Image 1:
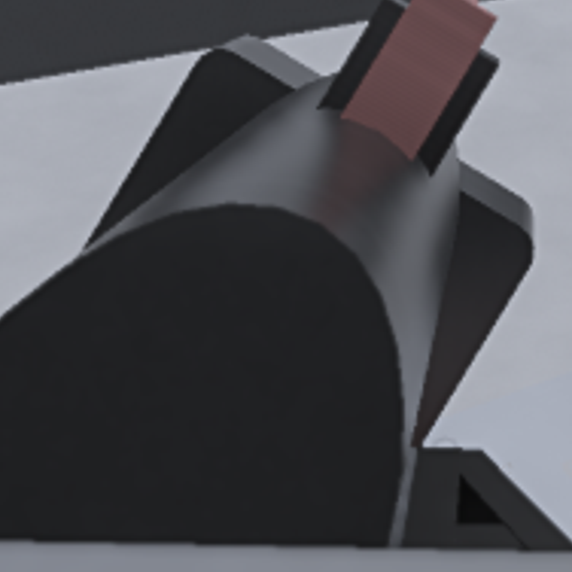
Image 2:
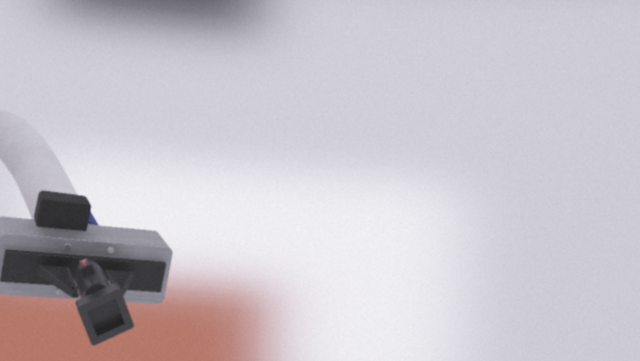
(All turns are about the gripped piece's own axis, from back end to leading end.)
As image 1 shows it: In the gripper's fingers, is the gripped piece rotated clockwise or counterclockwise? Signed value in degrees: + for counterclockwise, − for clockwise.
-30
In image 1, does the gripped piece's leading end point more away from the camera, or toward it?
away
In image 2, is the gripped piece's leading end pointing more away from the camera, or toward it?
toward
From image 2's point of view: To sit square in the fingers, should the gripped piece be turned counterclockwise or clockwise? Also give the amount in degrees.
clockwise, 30°
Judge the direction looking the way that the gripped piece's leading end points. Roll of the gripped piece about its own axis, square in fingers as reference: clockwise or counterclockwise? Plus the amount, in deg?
clockwise, 30°
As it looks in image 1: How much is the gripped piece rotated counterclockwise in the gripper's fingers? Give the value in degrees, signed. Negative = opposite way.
-30
